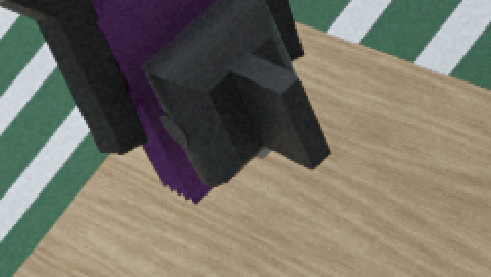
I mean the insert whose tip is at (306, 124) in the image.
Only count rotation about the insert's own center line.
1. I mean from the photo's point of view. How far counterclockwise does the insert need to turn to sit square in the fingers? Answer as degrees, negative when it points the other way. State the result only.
-14.3
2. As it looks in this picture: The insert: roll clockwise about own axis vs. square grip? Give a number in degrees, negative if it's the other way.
-14.3
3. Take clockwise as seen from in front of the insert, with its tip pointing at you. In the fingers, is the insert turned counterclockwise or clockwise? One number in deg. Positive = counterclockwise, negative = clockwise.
14.3
